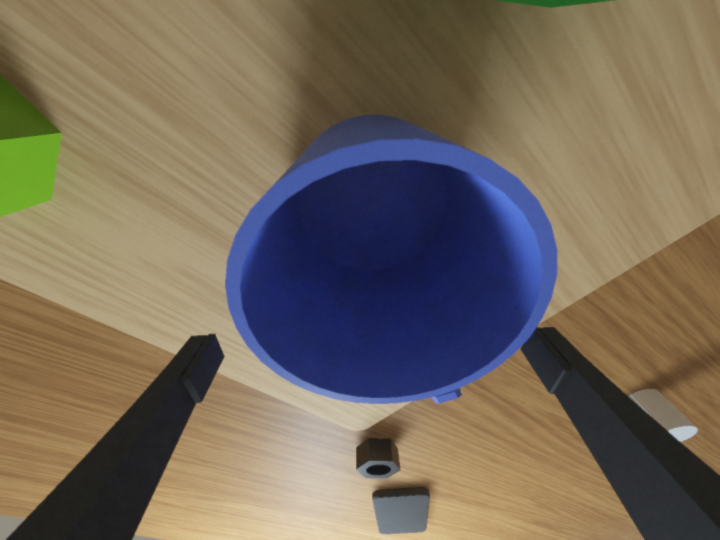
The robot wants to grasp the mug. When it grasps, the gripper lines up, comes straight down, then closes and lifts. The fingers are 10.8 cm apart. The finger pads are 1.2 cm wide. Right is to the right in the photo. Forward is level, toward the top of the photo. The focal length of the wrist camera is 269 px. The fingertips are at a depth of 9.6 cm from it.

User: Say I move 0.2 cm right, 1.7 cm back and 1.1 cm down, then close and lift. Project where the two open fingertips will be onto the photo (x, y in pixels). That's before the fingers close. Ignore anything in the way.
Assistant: [246, 352] and [501, 346]

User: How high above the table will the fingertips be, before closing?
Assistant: 5.9 cm

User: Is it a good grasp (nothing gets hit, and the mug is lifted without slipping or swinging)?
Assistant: Yes

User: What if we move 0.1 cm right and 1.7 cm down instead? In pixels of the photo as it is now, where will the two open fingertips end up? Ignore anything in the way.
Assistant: [239, 312] and [504, 306]

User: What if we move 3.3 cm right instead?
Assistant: [314, 343] and [615, 336]

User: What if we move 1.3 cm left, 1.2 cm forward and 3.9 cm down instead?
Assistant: [220, 260] and [458, 255]
